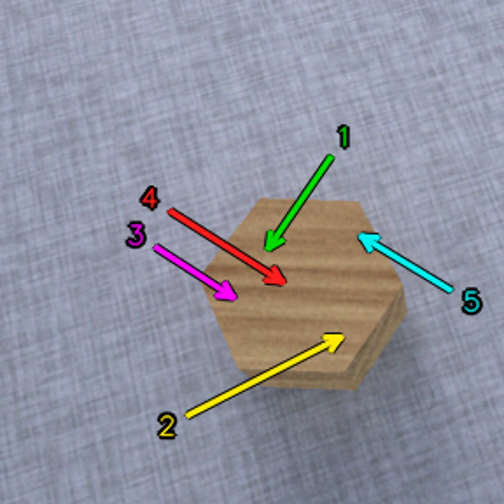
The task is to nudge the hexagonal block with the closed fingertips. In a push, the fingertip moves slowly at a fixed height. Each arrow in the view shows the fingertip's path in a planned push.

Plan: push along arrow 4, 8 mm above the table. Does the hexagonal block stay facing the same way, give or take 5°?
Yes.
